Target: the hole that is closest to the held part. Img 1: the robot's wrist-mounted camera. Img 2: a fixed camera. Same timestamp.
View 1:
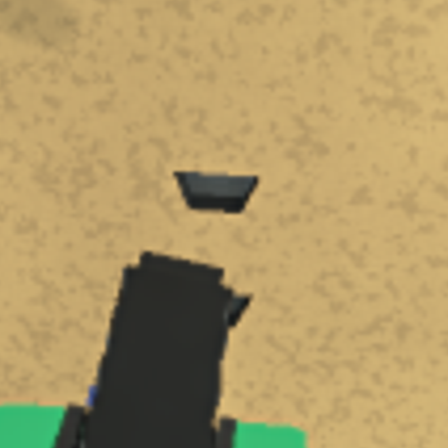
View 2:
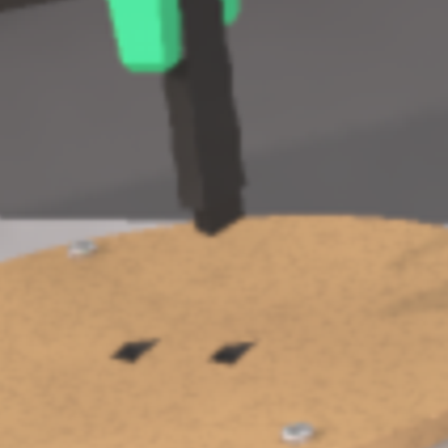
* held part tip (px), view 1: (179, 273)
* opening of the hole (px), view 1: (215, 192)
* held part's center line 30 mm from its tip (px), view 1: (151, 421)
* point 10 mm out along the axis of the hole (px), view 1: (209, 228)
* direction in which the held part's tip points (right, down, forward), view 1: [0.07, -0.52, 0.85]
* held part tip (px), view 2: (217, 227)
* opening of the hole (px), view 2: (230, 352)
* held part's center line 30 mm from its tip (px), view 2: (193, 47)
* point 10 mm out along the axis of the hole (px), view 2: (223, 294)
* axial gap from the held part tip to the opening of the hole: 20.4 mm
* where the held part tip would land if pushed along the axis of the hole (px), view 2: (231, 347)
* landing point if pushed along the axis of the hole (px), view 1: (196, 197)

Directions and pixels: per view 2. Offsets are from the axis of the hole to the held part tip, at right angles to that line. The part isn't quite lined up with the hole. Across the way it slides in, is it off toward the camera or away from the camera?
away

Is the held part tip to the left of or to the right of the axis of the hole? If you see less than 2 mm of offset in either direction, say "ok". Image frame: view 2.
ok

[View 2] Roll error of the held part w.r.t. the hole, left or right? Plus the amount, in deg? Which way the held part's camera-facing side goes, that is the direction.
left, 10°

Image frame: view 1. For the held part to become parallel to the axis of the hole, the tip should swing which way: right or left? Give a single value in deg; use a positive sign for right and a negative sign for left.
+1
